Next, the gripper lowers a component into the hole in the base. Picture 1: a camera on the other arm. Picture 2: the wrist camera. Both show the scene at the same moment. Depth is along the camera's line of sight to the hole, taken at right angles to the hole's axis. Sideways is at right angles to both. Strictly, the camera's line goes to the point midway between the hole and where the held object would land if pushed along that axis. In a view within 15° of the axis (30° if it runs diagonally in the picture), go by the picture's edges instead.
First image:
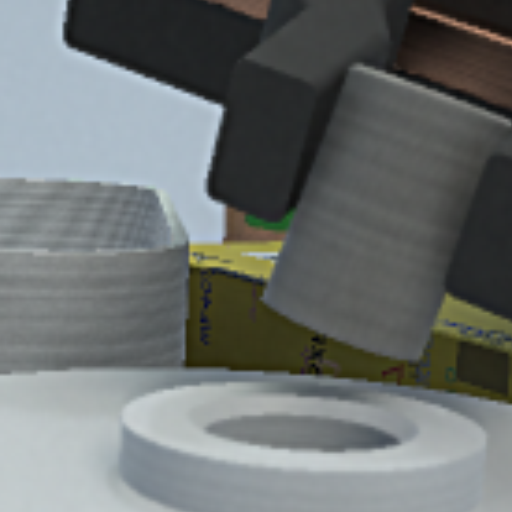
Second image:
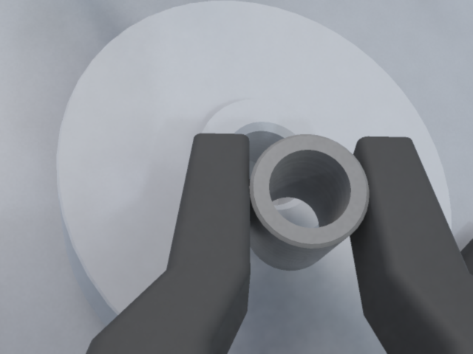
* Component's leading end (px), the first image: (340, 327)
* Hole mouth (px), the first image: (302, 421)
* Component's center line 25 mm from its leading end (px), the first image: (424, 115)
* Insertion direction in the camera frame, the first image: [-0.04, 0.98, 0.17]
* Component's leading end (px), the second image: (288, 226)
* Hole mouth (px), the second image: (271, 164)
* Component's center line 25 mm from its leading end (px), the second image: (307, 192)
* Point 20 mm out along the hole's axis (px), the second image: (307, 124)
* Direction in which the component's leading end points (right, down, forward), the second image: [-0.02, 0.33, 0.94]
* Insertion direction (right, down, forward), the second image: [-0.31, 0.38, 0.87]
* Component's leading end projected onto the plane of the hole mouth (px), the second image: (276, 234)
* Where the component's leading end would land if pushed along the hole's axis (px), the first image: (336, 387)
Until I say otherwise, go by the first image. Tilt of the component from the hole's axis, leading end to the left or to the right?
Left
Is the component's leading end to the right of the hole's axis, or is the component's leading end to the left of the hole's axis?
Right
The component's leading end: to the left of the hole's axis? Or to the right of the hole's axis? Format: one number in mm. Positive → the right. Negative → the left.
3
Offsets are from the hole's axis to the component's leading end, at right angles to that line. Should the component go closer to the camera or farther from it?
Closer
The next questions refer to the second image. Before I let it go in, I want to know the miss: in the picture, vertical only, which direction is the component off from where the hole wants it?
Down
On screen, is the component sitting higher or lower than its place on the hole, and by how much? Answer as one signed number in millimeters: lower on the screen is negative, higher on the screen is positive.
-13 mm
